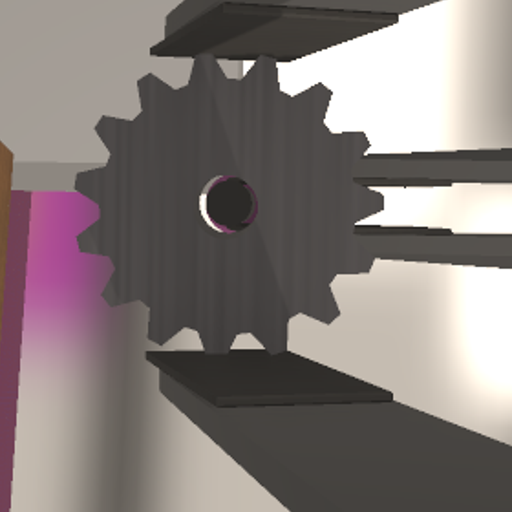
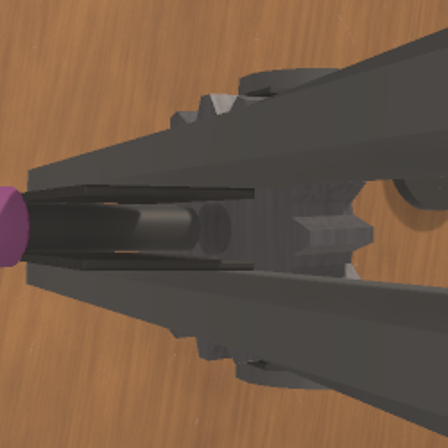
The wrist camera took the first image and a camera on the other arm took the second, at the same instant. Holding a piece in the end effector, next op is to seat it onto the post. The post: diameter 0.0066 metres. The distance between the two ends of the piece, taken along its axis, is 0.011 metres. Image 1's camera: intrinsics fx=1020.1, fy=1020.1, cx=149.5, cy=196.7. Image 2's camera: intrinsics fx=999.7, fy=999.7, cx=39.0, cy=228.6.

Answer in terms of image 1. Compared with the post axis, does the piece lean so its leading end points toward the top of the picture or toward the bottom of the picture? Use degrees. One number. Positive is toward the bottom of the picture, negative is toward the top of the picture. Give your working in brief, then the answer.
Leading end at (229, 203)
10 mm back along its center line: (226, 206)
If it were straight, that would be at (225, 203)
The difference has a component of 3.7 px toward the bottom of the picture
At about 7.74 px/mm, that's 3.7 / 7.74 = 0.5 mm
Its rear end leans asin(0.5 / 10) = 3° that way, so its leading end points toward the top of the picture
Answer: -3
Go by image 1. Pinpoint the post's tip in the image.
(228, 203)
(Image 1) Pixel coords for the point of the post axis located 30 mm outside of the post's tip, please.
(217, 202)
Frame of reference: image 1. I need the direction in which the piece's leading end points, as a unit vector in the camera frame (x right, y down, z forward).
[0.12, -0.04, 0.99]
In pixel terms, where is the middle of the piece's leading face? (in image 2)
(213, 229)
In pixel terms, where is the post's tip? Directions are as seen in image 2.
(186, 228)
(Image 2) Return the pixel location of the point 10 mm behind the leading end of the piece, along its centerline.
(265, 226)
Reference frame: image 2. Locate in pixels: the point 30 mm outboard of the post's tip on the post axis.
(336, 230)
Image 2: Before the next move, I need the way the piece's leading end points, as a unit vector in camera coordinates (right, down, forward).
[-0.88, 0.04, -0.48]
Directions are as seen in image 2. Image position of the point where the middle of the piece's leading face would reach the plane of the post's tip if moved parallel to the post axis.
(187, 228)
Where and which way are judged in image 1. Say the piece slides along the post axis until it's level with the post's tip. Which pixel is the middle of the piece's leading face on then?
(230, 203)
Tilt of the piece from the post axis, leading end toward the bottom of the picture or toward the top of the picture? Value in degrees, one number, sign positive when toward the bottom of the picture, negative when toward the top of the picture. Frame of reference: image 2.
3
